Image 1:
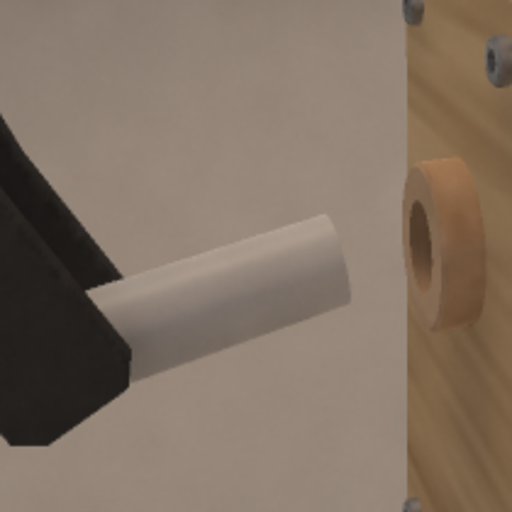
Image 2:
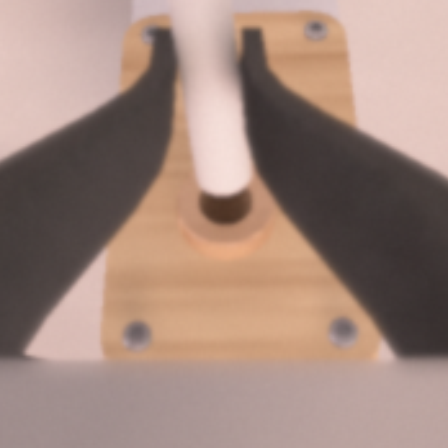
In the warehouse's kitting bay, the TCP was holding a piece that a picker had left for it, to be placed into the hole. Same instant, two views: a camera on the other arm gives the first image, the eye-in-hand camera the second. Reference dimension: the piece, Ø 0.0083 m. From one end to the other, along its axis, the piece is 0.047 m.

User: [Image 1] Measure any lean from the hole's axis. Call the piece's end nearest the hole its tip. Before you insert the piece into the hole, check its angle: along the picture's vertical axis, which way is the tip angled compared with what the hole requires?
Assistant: Up
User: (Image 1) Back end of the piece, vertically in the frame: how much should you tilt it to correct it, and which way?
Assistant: 10°, up
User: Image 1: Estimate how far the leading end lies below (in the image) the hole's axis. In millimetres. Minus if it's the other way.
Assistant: -0.1
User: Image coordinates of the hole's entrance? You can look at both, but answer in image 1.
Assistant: (420, 246)
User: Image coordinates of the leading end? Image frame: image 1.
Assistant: (336, 258)
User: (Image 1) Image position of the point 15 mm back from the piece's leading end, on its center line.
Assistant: (159, 319)
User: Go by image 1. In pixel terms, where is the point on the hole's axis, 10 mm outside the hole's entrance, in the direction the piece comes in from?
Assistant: (309, 263)
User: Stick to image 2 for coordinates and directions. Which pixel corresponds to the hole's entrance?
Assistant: (225, 201)
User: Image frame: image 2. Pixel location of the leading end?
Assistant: (224, 173)
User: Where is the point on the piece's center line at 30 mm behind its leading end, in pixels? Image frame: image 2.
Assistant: (202, 16)
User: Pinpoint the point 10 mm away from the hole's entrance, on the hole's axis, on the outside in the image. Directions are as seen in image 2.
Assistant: (223, 164)
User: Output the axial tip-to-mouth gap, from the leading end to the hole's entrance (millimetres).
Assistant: 7.7 mm
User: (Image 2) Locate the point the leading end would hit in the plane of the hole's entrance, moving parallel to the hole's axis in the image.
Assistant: (225, 201)
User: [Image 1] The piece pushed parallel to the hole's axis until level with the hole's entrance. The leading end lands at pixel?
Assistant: (420, 246)
